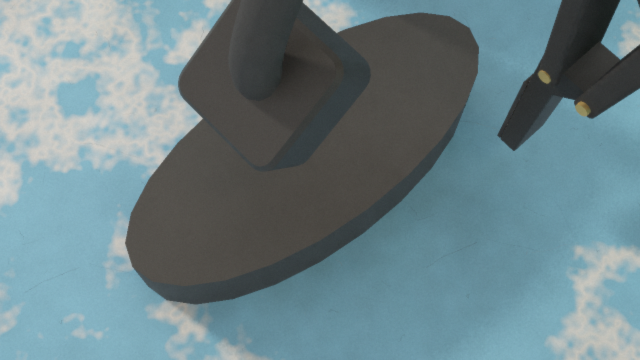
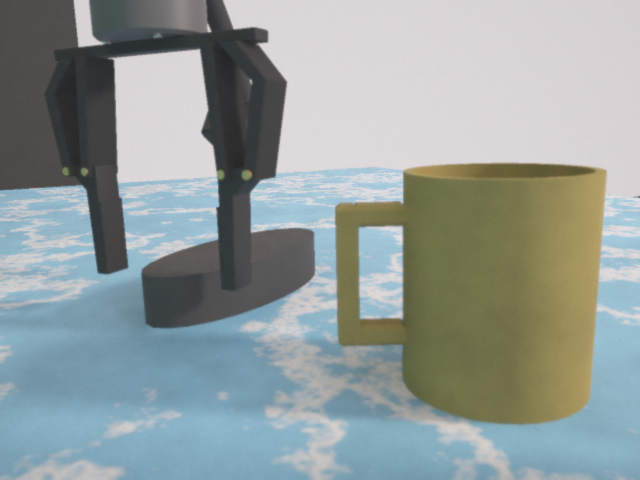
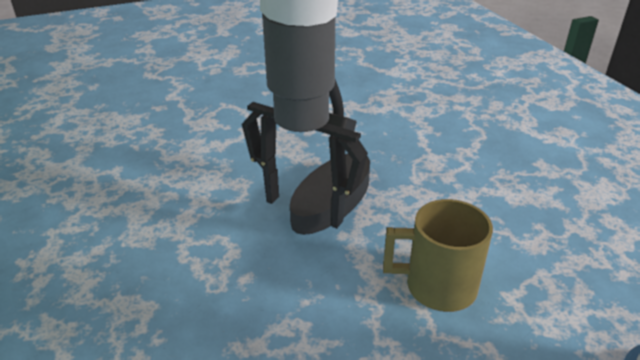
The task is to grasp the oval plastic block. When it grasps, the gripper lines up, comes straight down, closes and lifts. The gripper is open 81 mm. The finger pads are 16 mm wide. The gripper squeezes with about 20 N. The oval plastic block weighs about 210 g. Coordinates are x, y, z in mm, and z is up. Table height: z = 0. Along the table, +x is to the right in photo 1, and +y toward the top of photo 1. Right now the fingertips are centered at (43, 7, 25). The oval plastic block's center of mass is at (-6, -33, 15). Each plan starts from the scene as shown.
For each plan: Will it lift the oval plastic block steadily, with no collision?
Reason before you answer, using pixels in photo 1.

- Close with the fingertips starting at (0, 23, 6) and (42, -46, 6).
Open fingertips: (325, 38) and (433, 196)
Their height above the table: 6 mm
Way in: clear.
The fingers overlap it by 23 mm from their tips.
Width at the pads: 62 mm
Once gripped, the pads press on it about 10° from head-on.
Weight: about 210 g
Center of mass: (310, 155), 34 mm horizontally from the middle of where it's gripped
The pads can hold that.
Answer: Yes

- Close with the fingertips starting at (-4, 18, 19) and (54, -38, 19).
Open fingertips: (314, 33) and (467, 165)
Their height above the table: 19 mm
Way in: clear.
The fingers overlap it by 10 mm from their tips.
Width at the pads: 61 mm
Once gripped, the pads press on it about 10° from head-on.
Weight: about 210 g
Center of mass: (310, 155), 38 mm horizontally from the middle of where it's gripped
The pads can hold that.
Answer: Yes
